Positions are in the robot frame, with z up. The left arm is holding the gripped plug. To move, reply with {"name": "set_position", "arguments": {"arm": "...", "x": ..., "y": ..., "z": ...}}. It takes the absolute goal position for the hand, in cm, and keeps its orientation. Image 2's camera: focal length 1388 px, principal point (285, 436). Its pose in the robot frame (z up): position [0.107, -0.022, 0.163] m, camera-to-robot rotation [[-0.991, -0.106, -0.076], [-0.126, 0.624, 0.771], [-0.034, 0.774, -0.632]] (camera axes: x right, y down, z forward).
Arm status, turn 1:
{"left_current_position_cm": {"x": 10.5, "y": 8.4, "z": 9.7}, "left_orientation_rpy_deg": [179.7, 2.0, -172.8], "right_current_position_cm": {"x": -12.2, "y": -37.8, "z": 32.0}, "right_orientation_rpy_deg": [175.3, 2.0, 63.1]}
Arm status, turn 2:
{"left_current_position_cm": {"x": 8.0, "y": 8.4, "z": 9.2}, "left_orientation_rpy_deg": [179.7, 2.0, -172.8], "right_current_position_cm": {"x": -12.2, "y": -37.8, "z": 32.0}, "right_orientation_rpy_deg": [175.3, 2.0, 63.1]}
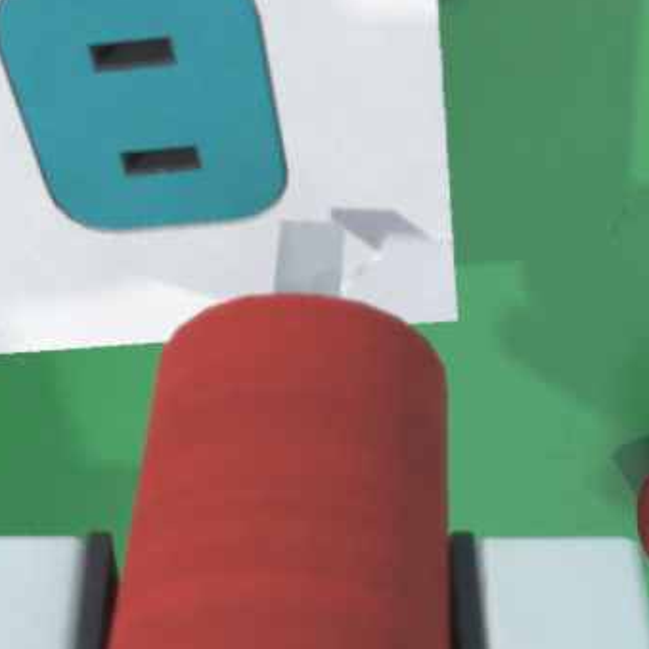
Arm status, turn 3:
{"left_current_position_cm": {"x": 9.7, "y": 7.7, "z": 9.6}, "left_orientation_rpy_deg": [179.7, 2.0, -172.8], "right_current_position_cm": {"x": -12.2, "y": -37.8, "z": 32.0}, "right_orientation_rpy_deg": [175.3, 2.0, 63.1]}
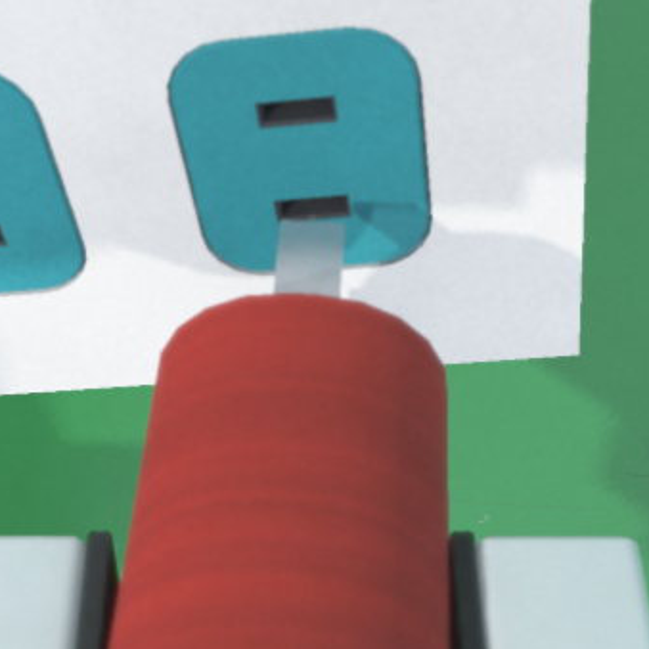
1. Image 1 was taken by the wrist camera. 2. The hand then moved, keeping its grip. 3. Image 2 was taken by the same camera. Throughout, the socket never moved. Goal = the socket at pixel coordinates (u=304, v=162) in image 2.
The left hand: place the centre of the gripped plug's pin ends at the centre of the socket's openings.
{"name": "set_position", "arguments": {"arm": "left", "x": 9.9, "y": 7.1, "z": 8.6}}

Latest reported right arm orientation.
[175.3, 2.0, 63.1]
